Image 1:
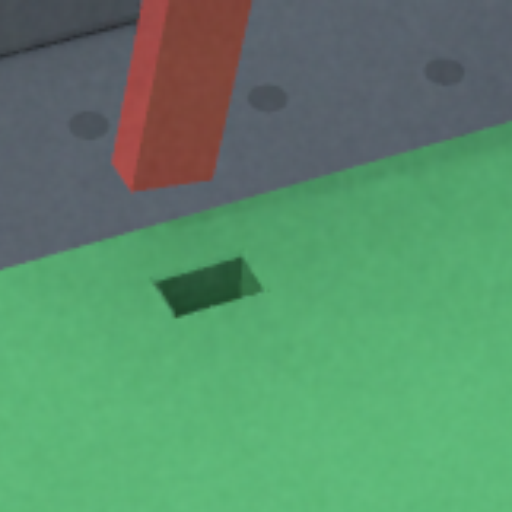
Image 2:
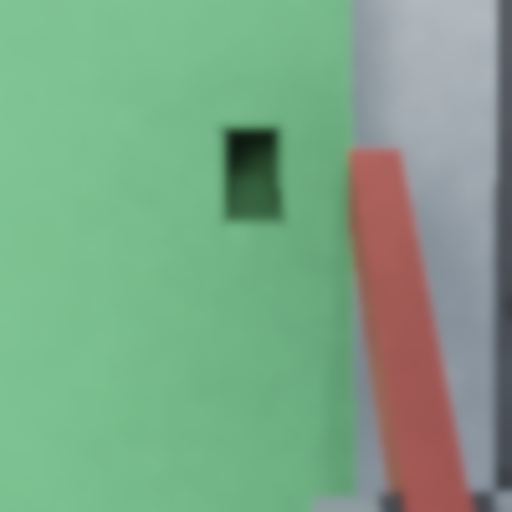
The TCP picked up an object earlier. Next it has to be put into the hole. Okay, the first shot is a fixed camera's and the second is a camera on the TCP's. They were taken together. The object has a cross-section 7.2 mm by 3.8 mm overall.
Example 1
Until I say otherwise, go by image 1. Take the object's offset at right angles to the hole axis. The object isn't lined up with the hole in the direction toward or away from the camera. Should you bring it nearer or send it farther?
Nearer
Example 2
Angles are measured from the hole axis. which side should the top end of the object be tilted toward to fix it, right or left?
left
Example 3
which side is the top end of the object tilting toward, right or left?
right
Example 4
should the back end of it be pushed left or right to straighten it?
left
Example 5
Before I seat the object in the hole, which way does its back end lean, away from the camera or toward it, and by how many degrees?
Away from the camera, by 6 degrees.
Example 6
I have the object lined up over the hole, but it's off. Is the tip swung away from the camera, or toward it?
Toward the camera.
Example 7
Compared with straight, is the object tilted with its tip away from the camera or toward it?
It's tilted with its tip toward the camera.
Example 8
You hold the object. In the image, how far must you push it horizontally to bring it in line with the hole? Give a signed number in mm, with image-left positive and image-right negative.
-4.2 mm
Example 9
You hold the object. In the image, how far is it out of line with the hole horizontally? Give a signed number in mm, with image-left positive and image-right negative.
+4.2 mm
